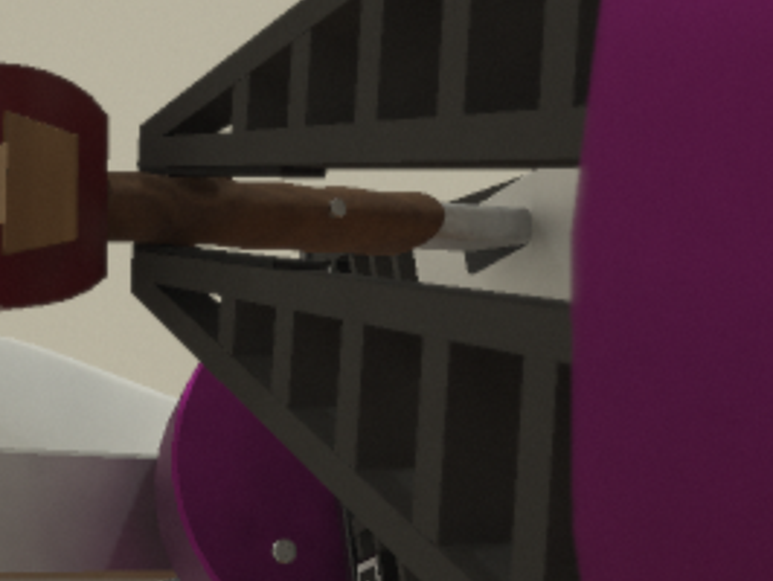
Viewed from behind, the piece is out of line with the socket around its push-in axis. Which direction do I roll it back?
Counterclockwise
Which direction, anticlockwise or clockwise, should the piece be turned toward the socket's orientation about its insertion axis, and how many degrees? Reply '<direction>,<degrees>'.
anticlockwise,15
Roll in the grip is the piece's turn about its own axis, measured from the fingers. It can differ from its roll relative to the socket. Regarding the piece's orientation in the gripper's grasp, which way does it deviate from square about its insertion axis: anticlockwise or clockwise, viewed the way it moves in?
Anticlockwise
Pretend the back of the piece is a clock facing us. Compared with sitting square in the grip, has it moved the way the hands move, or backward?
It has moved backward, 8°.
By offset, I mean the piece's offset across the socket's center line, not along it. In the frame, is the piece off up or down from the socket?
up
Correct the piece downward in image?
Yes
